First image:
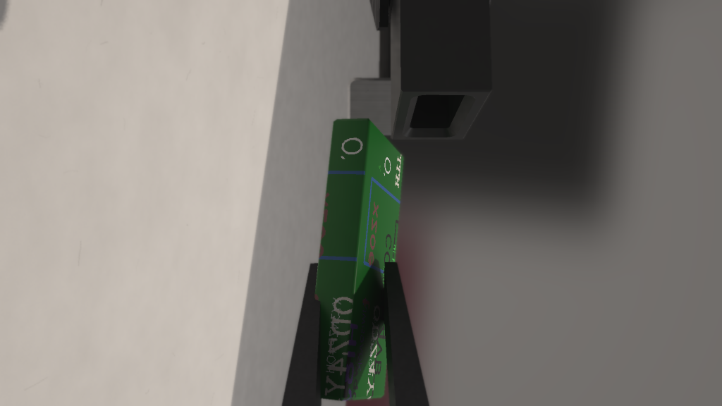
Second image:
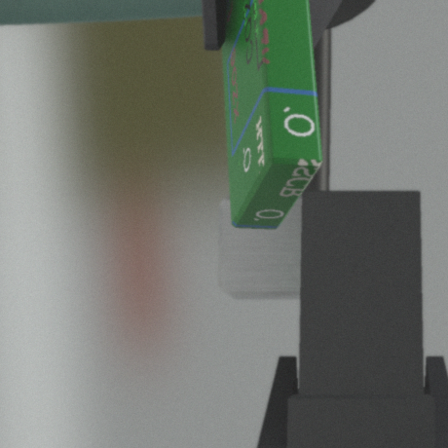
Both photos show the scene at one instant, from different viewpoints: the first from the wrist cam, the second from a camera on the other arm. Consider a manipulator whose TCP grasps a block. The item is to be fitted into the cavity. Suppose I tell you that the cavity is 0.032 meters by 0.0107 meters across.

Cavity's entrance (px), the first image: (435, 118)
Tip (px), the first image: (371, 138)
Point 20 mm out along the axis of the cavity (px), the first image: (437, 198)
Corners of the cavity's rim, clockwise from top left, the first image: (420, 97), (467, 97), (448, 135), (409, 135)
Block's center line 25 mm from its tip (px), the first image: (362, 233)
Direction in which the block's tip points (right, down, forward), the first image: [0.09, -0.97, 0.22]
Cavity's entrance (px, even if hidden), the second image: (361, 228)
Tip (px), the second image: (274, 199)
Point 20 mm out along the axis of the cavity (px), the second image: (361, 130)
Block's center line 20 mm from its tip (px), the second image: (267, 100)
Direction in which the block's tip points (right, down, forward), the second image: [0.09, 0.95, -0.31]
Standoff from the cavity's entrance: 3 mm
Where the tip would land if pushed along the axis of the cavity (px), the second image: (273, 214)
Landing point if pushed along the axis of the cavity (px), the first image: (371, 126)
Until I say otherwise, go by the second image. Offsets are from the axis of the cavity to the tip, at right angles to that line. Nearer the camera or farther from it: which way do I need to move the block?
Farther from it.
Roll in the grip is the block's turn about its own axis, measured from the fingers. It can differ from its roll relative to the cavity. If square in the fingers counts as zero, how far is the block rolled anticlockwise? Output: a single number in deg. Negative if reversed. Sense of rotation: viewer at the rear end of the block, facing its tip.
19
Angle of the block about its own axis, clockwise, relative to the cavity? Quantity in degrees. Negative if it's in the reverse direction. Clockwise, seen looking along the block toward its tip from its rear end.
-19
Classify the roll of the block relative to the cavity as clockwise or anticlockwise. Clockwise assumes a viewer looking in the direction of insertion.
Anticlockwise
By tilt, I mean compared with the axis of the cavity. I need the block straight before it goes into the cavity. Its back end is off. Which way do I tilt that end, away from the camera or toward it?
Toward the camera.
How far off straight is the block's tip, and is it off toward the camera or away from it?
3°, toward the camera
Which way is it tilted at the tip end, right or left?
right
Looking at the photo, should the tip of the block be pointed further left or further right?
It should be pointed further left.
